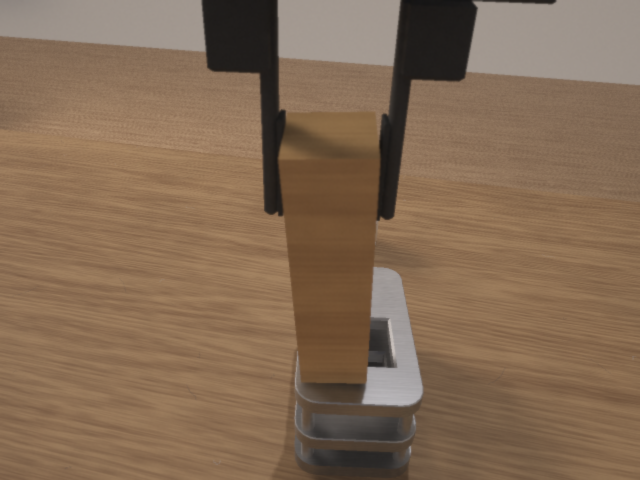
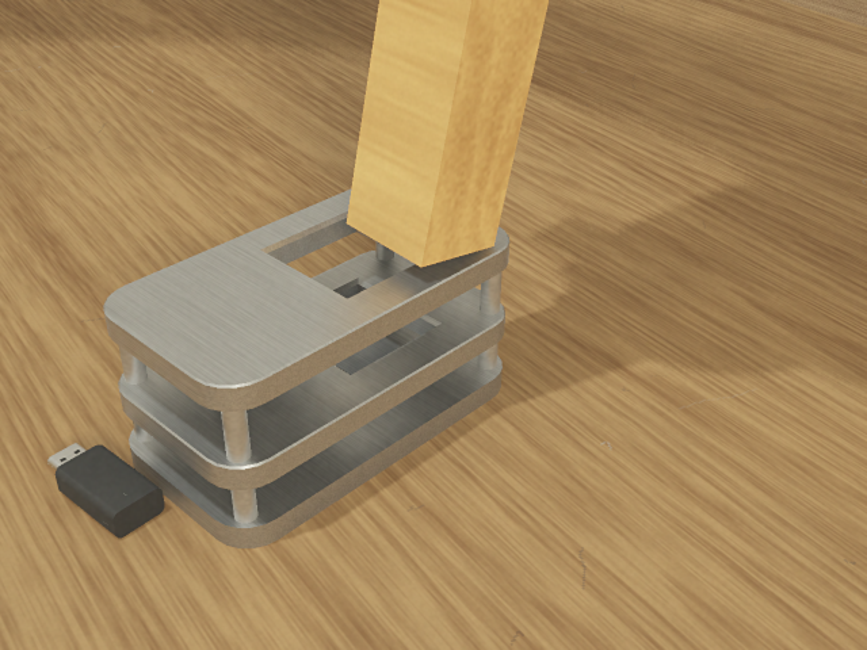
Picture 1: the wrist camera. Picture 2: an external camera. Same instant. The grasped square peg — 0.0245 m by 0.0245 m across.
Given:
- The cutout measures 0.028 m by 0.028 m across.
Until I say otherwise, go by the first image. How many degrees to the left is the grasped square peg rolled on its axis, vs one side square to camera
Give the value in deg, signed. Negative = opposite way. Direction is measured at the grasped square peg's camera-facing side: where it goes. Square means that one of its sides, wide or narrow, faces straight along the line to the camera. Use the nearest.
+2
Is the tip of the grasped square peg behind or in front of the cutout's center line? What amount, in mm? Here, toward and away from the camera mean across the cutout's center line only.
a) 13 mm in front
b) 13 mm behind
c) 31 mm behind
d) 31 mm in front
a
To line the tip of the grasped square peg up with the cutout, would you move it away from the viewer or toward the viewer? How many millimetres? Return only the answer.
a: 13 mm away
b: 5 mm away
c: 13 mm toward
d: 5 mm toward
a
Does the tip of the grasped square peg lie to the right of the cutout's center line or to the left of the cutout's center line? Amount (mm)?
9 mm left
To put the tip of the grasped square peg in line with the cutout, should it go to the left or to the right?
right
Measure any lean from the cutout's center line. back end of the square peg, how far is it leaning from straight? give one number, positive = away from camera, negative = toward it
-10°
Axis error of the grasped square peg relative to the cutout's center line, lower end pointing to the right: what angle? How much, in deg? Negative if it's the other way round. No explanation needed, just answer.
+2
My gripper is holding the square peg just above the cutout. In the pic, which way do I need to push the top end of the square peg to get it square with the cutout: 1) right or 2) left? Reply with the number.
1
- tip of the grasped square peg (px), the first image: (334, 355)
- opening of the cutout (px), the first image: (357, 339)
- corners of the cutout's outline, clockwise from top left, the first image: (325, 316), (388, 319), (394, 366), (323, 363)
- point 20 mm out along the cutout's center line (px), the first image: (361, 302)
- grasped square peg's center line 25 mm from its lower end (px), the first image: (333, 314)
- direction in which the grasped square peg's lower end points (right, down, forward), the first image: [0.03, 0.75, 0.66]
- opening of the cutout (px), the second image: (351, 249)
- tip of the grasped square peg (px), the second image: (420, 234)
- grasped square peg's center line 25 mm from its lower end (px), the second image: (439, 132)
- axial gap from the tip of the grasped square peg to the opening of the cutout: 3 mm
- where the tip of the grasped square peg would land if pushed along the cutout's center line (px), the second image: (420, 246)
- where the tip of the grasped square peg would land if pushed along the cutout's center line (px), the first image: (333, 360)
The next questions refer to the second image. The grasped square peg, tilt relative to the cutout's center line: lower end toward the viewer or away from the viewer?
toward
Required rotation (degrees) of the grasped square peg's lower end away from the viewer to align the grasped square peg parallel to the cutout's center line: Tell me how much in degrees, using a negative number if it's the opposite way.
+5
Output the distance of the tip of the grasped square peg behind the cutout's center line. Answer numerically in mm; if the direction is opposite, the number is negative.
+1
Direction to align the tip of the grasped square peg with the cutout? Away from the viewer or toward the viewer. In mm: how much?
1 mm toward
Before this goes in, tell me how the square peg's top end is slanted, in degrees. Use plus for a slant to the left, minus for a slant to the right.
-10°
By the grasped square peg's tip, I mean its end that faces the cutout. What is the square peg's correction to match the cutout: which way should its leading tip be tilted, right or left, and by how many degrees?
Right, 10 degrees
